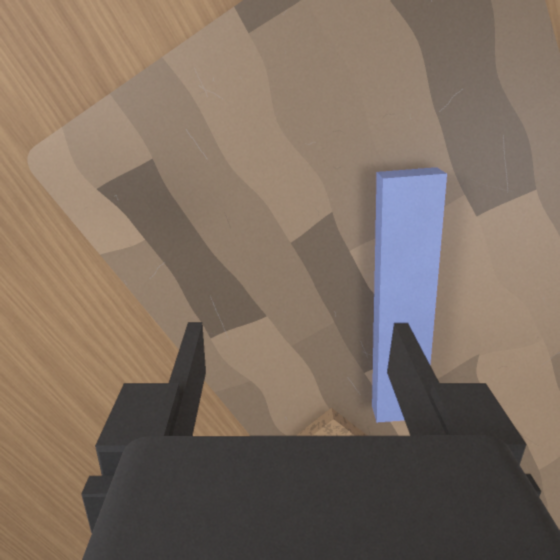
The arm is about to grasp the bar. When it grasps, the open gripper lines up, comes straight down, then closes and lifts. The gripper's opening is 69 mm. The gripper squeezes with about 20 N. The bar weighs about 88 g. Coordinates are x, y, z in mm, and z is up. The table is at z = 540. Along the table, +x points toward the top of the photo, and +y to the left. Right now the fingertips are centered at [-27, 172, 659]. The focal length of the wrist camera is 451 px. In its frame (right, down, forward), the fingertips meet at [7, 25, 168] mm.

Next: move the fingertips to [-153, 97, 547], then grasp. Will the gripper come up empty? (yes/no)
no
